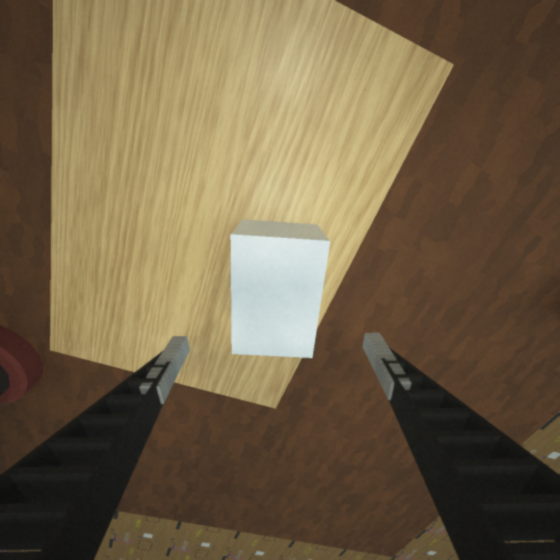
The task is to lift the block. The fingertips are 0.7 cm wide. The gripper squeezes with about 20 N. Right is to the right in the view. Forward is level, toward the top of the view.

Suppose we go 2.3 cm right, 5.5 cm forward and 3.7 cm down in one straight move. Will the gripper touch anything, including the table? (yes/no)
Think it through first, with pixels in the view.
Path of the gripper's tip: (276, 341) to (316, 221)
Height above the table: 9.5 cm to 5.8 cm
Nothing is in the way.
Answer: no
